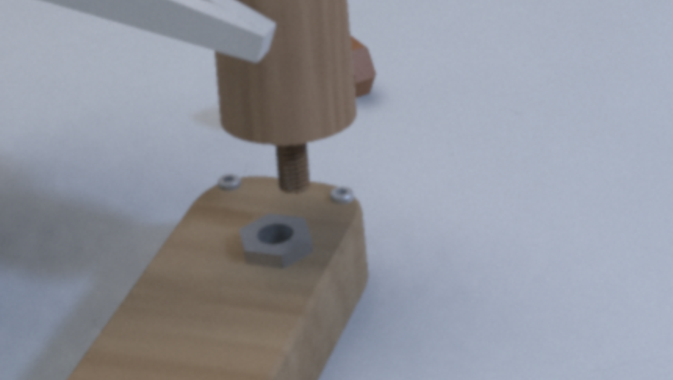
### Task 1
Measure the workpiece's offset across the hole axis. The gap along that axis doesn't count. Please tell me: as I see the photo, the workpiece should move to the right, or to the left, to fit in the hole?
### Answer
To the left

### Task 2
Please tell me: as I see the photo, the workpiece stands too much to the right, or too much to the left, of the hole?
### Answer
Too much to the right

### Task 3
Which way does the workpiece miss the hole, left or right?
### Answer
right

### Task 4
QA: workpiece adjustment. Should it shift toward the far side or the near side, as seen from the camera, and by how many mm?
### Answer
Near side, 3.7 mm

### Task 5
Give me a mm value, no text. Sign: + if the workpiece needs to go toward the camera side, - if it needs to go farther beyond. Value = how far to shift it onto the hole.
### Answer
3.7

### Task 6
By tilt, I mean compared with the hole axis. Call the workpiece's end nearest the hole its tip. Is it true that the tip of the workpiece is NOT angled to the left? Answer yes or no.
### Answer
no

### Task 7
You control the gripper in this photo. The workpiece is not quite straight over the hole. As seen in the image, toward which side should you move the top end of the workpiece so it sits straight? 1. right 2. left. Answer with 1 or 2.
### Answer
2

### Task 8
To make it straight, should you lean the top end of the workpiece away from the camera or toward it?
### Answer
toward

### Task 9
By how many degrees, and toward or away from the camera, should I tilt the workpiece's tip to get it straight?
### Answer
6 degrees, away from the camera.

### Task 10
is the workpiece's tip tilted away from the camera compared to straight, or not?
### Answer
no
